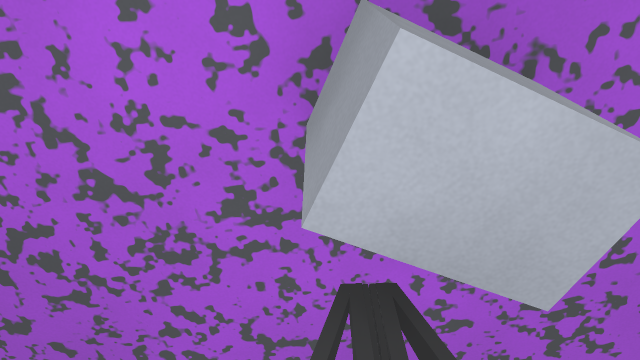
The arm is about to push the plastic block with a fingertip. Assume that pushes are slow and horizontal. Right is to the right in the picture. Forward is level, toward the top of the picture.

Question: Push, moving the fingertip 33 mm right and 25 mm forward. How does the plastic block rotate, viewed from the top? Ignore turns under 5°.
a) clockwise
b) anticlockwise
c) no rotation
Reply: b

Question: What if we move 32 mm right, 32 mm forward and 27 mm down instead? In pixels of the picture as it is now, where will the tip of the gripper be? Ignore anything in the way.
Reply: (499, 104)
